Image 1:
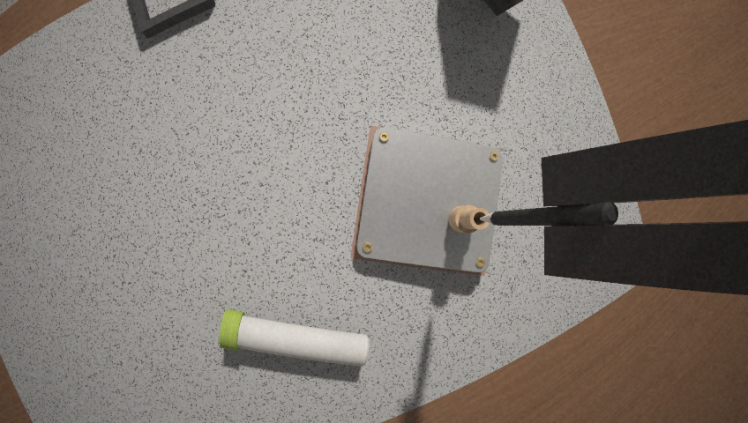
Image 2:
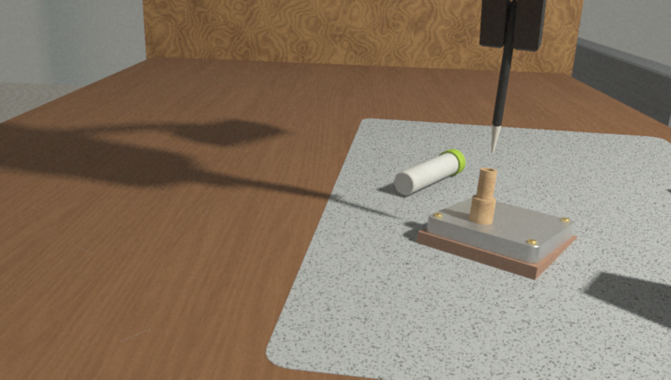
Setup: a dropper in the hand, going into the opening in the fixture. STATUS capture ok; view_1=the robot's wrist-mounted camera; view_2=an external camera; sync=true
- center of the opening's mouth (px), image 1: (480, 218)
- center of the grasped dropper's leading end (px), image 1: (481, 218)
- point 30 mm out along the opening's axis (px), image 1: (505, 218)
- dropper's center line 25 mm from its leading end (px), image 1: (505, 218)
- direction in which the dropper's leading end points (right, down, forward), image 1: [-0.11, 0.04, 0.99]
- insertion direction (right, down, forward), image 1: [-0.06, 0.04, 1.00]
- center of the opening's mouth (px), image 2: (488, 169)
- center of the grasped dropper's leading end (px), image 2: (492, 153)
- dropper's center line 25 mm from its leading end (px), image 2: (498, 110)
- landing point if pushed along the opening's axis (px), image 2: (489, 168)
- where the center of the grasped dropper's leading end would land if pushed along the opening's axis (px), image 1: (474, 219)
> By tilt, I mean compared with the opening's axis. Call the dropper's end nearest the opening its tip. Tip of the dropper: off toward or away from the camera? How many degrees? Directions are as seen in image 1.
Toward, 3°
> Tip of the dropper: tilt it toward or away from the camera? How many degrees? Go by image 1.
Away, 3°
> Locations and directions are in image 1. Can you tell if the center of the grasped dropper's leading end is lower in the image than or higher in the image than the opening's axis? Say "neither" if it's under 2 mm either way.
neither
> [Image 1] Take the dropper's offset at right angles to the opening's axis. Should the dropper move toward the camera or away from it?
away
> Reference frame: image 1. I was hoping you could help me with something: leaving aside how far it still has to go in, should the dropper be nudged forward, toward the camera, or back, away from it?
back
